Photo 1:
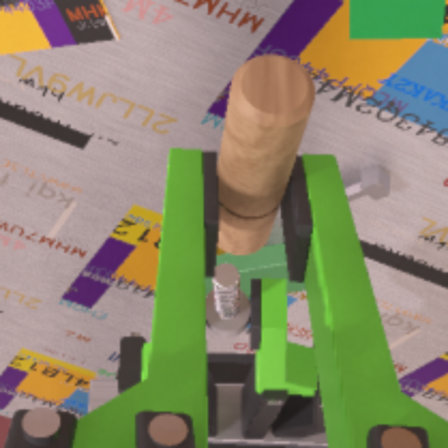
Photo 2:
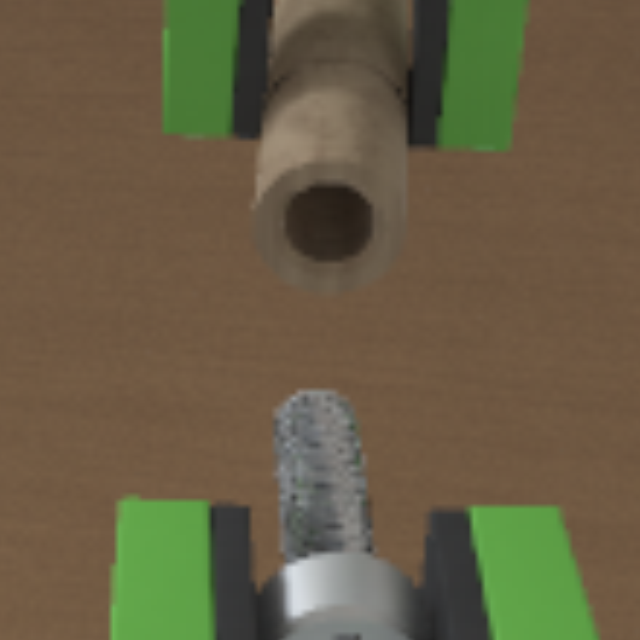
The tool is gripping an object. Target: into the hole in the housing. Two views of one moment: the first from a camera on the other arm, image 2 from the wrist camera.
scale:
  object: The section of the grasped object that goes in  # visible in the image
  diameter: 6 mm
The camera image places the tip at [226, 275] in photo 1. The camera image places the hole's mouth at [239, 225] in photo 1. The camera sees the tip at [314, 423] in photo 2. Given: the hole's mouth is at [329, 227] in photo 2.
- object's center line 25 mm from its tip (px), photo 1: [227, 310]
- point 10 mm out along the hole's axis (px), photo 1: [234, 244]
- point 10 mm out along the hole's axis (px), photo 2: [325, 292]
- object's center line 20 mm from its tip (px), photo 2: [333, 595]
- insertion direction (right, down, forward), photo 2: [0.15, -0.59, 0.79]
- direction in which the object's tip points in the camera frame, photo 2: [0.06, -0.59, 0.80]
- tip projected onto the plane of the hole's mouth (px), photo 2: [326, 227]
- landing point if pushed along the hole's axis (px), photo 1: [238, 225]

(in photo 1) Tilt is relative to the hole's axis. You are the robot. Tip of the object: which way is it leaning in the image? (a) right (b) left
b

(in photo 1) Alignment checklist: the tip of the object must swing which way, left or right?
right

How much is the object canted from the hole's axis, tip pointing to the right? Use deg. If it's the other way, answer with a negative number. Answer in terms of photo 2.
-5

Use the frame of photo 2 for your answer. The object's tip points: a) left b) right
a
